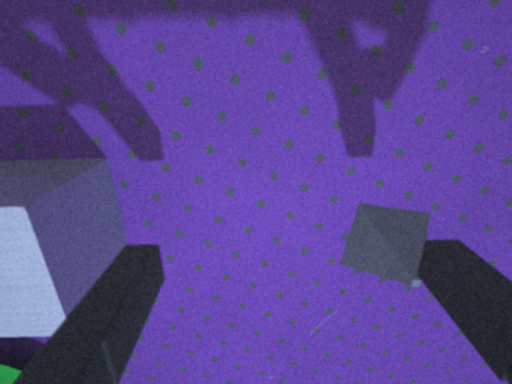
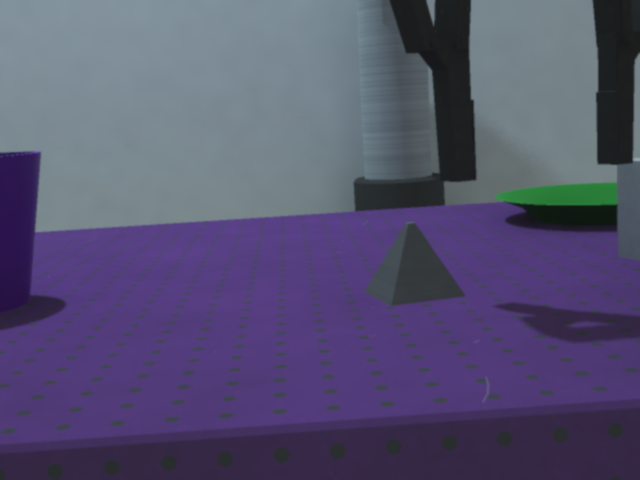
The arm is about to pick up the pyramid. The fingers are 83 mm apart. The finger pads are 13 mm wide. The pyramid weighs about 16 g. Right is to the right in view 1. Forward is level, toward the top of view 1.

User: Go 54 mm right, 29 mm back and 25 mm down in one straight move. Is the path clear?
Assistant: Yes
